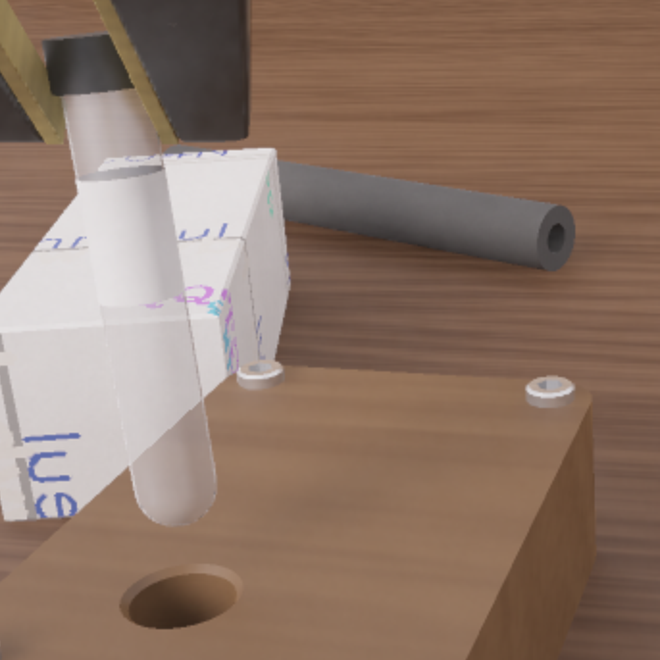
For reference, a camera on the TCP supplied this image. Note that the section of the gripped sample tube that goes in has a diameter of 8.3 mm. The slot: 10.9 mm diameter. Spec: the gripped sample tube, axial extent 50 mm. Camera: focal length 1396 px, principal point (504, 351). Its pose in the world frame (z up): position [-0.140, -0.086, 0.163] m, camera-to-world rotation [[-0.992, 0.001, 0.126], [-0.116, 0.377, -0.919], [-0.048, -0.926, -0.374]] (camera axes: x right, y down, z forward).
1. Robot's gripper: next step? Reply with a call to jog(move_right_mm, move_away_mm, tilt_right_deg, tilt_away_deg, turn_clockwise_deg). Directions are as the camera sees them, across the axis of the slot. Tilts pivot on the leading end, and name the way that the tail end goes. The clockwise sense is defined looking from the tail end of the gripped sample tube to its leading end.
jog(-1.2, -4.7, 1, -6, 0)
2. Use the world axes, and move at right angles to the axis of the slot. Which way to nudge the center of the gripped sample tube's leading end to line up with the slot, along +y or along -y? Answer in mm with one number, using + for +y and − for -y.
5
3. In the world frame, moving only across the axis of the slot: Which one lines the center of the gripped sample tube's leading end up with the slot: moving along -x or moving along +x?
-x
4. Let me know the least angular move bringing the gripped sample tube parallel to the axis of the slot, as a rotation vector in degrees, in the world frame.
[-5, -4, 0]
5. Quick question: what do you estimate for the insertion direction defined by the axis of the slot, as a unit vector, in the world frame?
[0.00, 0.00, -1.00]
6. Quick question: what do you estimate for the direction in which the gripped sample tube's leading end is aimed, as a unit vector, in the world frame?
[-0.06, 0.09, -0.99]
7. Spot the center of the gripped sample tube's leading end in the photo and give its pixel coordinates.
(182, 522)
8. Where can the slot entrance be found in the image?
(181, 595)
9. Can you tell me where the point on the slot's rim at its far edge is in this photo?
(178, 569)
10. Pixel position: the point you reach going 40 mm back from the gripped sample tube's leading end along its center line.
(114, 136)
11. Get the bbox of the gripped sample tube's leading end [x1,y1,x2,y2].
[163, 515, 200, 530]
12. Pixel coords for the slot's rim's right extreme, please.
(235, 585)
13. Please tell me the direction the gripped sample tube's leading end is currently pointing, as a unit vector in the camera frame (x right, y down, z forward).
[0.10, 0.95, 0.28]
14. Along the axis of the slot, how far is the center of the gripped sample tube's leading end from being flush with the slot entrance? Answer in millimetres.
6 mm
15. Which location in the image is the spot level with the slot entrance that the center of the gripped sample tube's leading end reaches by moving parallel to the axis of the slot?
(189, 570)
